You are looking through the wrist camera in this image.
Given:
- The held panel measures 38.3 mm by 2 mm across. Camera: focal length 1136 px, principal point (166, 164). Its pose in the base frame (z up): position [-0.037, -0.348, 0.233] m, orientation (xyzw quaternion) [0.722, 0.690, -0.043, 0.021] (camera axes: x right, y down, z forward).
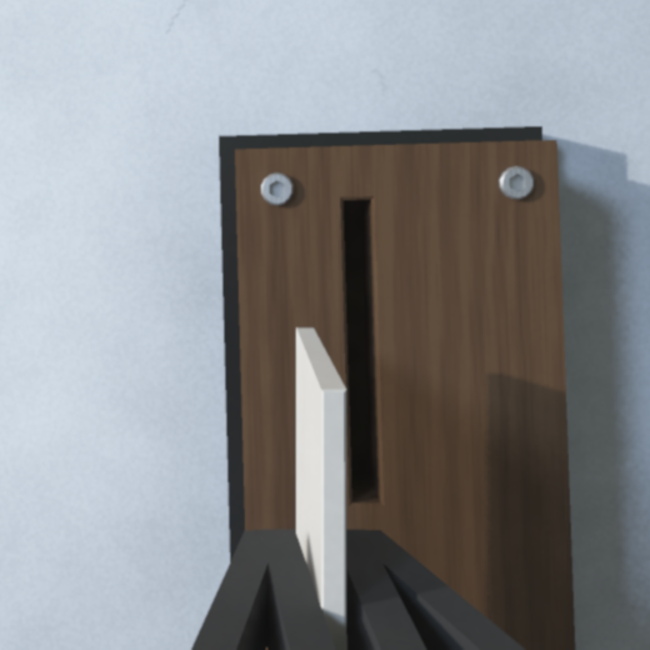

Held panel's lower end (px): (304, 490)
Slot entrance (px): (361, 351)
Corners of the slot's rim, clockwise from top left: (343, 200), (371, 199), (381, 503), (352, 503)
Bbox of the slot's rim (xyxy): [343, 199, 381, 503]
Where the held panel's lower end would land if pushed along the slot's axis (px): (301, 458)
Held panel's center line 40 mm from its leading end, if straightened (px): (319, 613)
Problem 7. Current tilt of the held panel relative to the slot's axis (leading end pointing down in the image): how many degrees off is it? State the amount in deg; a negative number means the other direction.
0
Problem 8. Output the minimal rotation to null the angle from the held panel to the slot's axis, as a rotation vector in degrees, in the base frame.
[1, 0, 0]
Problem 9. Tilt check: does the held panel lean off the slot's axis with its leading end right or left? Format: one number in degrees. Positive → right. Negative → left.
-1
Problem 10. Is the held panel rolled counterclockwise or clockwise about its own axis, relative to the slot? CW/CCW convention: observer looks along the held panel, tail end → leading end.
Clockwise
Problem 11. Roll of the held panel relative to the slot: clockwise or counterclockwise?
Clockwise
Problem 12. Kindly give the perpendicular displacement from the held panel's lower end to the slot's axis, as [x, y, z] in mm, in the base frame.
[-13.9, 8.7, 0.0]
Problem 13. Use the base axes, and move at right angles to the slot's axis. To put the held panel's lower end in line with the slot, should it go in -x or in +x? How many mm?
-x, 13.9 mm
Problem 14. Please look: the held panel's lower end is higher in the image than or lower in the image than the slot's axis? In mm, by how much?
Lower, 14.3 mm
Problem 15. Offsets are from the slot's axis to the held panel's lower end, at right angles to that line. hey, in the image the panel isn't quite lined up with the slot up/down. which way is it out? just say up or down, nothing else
down
